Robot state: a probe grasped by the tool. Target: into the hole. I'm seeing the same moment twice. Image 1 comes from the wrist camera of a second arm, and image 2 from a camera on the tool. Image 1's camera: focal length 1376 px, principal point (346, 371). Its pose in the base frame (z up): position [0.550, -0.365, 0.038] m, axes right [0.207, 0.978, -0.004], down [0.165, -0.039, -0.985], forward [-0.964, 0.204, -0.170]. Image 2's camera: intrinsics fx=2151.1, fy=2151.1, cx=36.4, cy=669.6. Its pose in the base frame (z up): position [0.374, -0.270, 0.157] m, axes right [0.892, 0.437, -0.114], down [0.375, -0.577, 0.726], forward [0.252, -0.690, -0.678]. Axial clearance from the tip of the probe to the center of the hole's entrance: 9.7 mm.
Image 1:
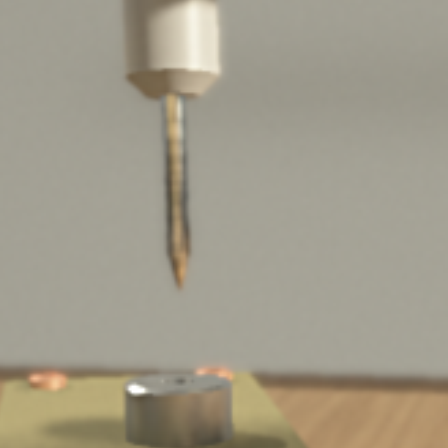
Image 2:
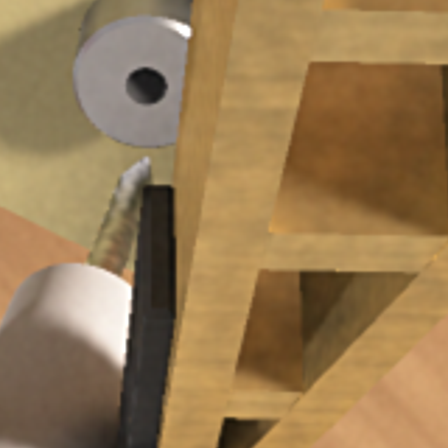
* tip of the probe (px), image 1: (180, 290)
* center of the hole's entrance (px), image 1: (178, 380)
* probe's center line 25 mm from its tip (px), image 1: (171, 48)
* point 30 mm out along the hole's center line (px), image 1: (170, 91)
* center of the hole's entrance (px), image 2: (146, 86)
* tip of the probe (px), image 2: (146, 158)
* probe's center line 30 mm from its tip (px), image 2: (53, 398)
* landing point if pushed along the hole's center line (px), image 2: (156, 86)
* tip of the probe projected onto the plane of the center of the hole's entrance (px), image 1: (182, 381)
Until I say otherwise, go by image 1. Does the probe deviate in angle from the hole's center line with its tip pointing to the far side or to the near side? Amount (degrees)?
near side, 8°
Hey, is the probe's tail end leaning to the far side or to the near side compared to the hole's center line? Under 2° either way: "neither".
far side
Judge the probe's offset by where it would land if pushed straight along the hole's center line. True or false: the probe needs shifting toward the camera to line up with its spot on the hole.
False
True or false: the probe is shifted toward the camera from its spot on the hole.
True
